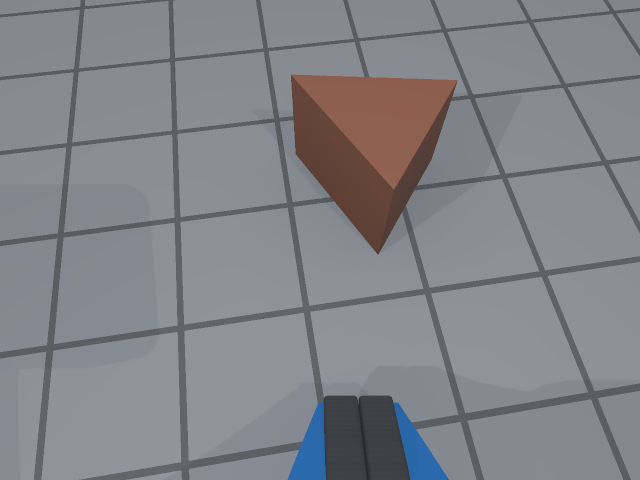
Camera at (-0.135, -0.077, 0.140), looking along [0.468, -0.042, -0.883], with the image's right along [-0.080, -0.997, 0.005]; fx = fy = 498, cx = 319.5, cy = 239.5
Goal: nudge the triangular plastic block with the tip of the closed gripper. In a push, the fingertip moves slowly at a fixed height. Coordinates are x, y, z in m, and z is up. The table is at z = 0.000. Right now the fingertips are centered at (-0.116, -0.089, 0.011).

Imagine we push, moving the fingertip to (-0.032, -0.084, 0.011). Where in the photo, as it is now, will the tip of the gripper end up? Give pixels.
(312, 146)

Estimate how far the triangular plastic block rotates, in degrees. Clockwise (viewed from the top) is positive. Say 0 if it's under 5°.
16
